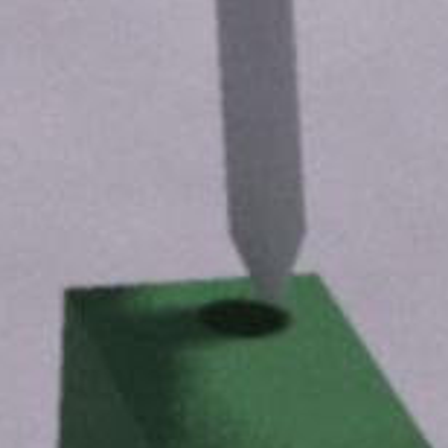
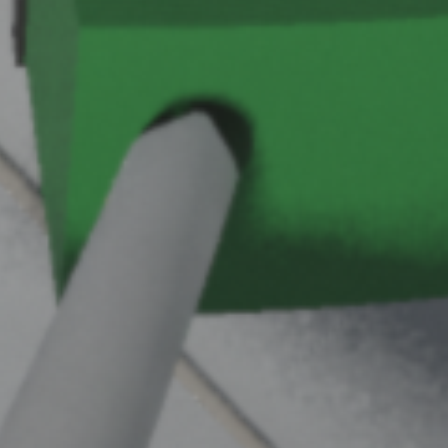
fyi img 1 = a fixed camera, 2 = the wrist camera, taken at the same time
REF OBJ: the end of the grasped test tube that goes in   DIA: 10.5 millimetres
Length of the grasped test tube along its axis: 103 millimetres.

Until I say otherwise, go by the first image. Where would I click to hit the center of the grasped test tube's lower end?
(271, 302)

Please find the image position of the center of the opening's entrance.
(240, 317)

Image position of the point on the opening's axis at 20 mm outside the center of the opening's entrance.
(248, 182)

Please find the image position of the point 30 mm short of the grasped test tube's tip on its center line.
(258, 81)

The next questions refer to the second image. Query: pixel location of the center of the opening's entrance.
(194, 150)

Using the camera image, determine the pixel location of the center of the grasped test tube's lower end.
(198, 124)

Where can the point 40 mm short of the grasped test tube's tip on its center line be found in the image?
(104, 365)

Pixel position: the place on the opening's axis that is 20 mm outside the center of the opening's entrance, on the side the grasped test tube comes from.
(227, 259)

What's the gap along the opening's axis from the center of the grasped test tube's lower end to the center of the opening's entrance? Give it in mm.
2 mm

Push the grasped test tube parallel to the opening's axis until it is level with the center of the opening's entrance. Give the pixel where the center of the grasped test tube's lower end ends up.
(195, 114)

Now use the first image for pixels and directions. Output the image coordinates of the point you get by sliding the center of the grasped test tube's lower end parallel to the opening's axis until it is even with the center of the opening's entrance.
(270, 314)

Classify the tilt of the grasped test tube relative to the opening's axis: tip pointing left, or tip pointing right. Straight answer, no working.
right

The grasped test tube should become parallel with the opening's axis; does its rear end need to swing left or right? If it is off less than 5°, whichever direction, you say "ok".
right

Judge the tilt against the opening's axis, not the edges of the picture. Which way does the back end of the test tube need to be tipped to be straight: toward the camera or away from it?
The back end needs to be tipped toward the camera.

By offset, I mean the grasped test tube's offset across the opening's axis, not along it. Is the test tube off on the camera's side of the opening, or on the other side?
the other side

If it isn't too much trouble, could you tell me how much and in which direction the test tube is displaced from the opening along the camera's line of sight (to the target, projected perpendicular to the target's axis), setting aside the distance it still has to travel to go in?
2 mm away from the camera

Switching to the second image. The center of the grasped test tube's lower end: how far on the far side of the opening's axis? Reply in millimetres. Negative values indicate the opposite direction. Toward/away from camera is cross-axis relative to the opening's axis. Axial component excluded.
-4

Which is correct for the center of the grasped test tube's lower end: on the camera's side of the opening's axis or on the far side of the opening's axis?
camera's side

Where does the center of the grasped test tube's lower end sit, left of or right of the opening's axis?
right
